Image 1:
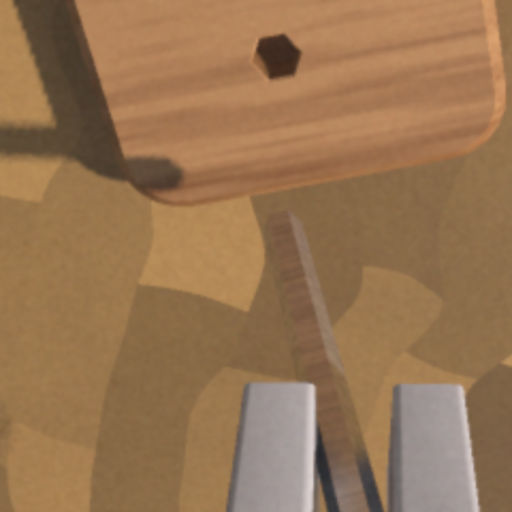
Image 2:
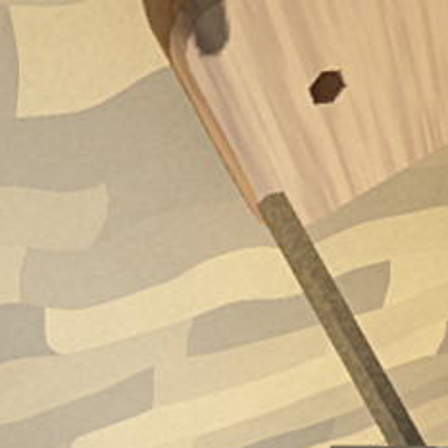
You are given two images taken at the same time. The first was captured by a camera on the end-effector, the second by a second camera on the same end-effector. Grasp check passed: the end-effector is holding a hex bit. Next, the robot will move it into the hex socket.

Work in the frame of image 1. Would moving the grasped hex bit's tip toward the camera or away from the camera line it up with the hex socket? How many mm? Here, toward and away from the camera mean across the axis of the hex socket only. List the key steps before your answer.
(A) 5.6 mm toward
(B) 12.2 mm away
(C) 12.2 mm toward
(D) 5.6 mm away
Image 1: tip at (282, 226), hex socket at (275, 57)
Image 2: tip at (271, 201), hex socket at (327, 87)
Let g be the gap along the axis, d the offset away from image 1's camera, and s the offset to the right in image 1
s ≈ 1.8 mm
In image 1 it looks 15.0 mm out along the axis: 0.32 g + 0.95 d - 0.02 s = 15.0
In image 2 it looks 5.3 mm out along the axis: 0.76 g - 0.31 d + 0.57 s = 5.3
Solving: g = 10.6 mm, d = 12.2 mm
=> C
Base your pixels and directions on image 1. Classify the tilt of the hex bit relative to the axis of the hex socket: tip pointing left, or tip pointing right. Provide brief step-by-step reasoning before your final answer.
Tip at (282, 226)
30 mm back along its center line: (328, 406)
If it were straight, that would be at (271, 402)
The difference has a component of 57.7 px right
At about 13.33 px/mm, that's 57.7 / 13.33 = 4.3 mm
Its tail end leans asin(4.3 / 30) = 8° that way, so its tip points left
=> left
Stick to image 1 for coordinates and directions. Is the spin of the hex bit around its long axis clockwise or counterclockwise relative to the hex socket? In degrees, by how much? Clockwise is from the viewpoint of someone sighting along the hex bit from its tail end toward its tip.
counterclockwise, 2°
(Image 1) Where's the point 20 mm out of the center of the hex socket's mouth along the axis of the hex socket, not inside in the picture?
(268, 138)
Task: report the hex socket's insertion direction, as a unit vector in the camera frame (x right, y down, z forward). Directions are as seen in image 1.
[-0.04, -0.58, 0.82]
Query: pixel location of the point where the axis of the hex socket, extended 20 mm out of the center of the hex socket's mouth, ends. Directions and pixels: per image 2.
(418, 216)
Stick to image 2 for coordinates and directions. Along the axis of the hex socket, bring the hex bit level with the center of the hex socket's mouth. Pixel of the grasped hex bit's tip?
(226, 131)
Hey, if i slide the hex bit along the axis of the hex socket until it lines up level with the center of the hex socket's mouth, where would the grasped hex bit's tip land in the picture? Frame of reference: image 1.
(285, 180)
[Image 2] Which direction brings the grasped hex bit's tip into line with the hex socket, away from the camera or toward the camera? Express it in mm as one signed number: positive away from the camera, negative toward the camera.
+3.6
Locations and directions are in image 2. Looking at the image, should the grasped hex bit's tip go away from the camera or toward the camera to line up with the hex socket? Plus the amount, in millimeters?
away, 3.6 mm
